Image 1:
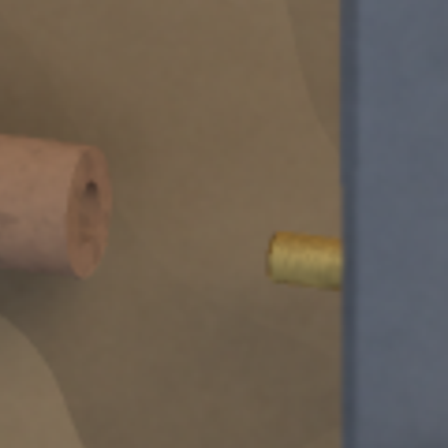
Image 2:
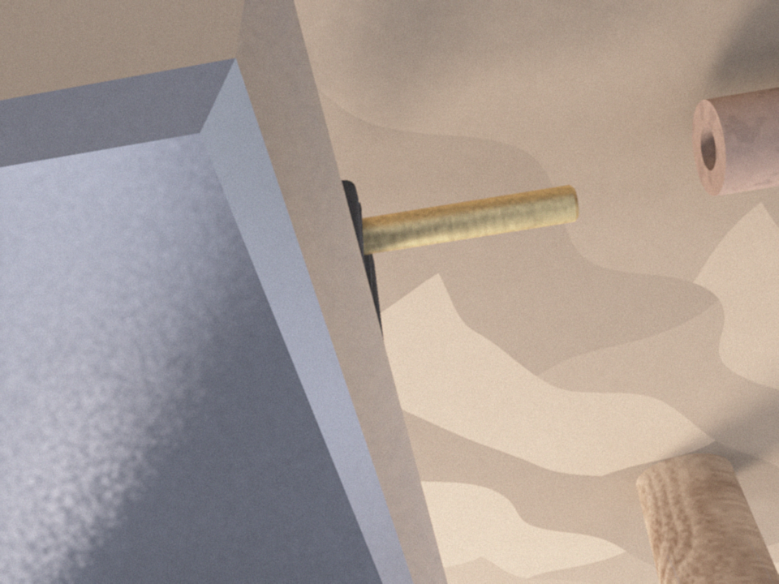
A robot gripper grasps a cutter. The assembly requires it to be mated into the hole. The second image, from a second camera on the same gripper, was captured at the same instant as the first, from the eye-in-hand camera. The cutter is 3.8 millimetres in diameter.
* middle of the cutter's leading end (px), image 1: (271, 256)
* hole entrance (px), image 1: (89, 212)
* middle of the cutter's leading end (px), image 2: (575, 202)
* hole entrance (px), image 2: (708, 148)
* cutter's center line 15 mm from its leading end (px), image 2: (429, 226)
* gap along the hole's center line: 14.3 mm
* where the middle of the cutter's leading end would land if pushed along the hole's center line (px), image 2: (719, 179)
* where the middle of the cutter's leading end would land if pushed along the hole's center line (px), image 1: (70, 231)

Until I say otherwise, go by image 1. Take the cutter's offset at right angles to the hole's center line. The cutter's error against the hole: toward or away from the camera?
Toward

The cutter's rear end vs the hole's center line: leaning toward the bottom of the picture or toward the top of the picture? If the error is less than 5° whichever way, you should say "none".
none

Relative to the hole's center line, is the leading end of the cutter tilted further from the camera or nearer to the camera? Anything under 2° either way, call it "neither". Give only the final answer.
neither

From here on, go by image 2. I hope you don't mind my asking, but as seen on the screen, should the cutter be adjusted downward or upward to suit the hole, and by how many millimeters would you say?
Upward, 3.3 mm

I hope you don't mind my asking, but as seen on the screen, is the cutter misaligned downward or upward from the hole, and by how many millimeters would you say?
Downward, 3.3 mm
